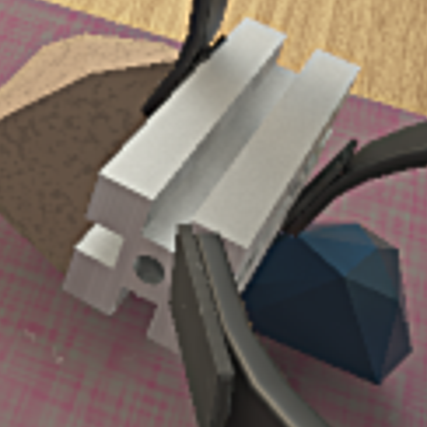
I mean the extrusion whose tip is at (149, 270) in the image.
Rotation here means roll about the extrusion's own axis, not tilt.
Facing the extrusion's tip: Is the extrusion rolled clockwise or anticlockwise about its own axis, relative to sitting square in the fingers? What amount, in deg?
16.3 deg anticlockwise
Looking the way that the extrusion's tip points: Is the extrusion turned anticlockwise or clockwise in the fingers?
Clockwise
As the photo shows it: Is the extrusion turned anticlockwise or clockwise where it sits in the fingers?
Anticlockwise
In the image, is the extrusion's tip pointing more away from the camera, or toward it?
Toward
